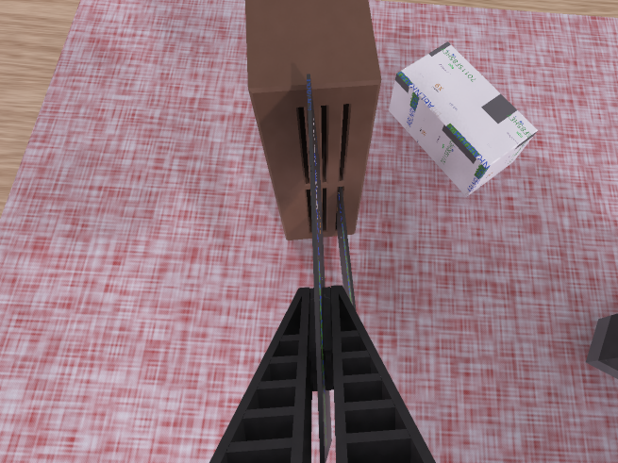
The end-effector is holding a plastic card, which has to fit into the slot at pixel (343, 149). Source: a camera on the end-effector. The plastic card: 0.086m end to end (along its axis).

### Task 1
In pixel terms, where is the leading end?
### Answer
(314, 126)
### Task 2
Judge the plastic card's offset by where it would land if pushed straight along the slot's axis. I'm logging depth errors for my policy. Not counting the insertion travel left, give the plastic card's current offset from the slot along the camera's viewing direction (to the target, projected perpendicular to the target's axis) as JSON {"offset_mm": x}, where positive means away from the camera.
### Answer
{"offset_mm": -17.3}
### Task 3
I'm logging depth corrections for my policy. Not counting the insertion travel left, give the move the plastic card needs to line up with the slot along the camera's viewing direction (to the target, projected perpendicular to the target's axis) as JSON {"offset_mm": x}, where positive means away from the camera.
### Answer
{"offset_mm": 17.3}
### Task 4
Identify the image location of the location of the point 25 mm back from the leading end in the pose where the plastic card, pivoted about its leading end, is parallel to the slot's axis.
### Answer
(321, 203)
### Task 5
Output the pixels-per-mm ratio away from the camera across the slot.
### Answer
1.4
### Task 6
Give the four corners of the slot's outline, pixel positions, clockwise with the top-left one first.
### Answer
(343, 106), (349, 106), (343, 181), (339, 181)
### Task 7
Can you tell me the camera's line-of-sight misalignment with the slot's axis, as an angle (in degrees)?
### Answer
63
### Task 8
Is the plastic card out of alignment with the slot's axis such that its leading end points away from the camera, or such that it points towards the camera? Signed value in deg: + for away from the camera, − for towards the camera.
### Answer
0
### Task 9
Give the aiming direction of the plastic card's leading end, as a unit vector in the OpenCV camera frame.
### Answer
[-0.07, -0.91, 0.41]
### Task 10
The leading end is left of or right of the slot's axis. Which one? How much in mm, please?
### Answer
8.4 mm left
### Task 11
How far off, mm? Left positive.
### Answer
8.4 mm
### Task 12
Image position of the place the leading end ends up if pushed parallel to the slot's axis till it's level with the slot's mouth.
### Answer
(314, 126)
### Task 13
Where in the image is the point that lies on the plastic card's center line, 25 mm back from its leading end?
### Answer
(317, 204)
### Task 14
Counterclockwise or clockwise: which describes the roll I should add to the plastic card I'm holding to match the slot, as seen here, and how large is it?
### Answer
Clockwise, 2°.
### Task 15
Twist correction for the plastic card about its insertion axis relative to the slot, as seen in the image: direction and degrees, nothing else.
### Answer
clockwise 2°
